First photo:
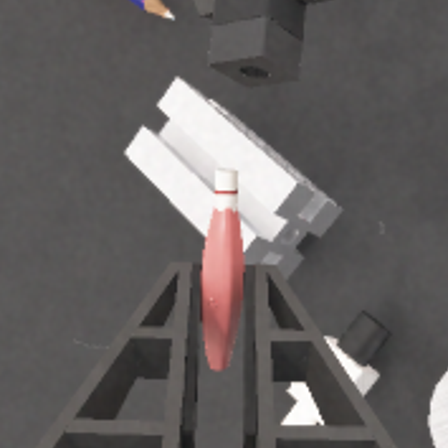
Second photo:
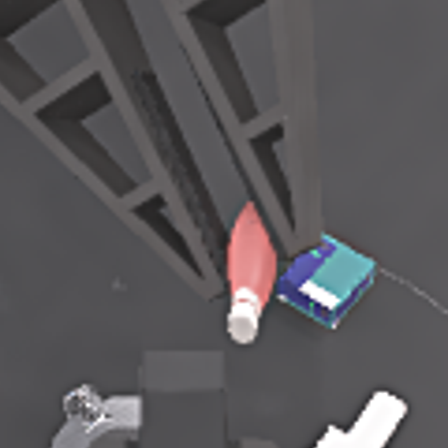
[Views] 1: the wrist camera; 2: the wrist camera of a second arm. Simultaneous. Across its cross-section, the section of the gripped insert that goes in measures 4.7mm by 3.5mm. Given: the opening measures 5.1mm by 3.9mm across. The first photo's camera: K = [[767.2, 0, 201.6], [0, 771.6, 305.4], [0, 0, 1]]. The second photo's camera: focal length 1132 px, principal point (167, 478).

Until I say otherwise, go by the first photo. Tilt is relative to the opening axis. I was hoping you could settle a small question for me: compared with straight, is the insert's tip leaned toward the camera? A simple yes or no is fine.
Yes

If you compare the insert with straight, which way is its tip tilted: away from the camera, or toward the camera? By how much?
Toward the camera, 17 degrees

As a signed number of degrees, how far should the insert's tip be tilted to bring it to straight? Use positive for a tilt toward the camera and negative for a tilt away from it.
-17°

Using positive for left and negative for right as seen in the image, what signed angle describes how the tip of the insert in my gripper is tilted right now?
3°

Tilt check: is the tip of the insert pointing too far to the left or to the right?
left

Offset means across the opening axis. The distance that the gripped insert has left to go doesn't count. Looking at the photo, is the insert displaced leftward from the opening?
Yes

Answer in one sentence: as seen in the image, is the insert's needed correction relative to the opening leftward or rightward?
Its needed correction is rightward.

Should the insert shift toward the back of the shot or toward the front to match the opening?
Toward the front

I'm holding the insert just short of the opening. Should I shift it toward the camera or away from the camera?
I should shift it toward the camera.

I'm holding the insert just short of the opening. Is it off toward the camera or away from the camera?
It's off away from the camera.
